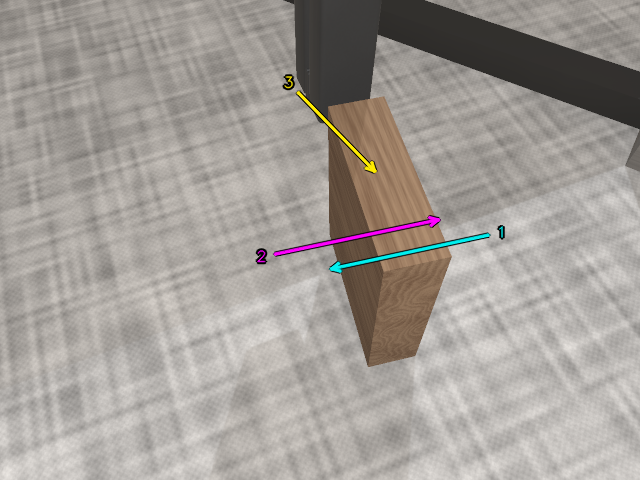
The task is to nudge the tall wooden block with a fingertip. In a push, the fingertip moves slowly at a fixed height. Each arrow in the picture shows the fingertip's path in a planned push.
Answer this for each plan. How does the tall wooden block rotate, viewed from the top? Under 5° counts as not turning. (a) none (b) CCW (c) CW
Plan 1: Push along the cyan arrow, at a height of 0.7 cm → b
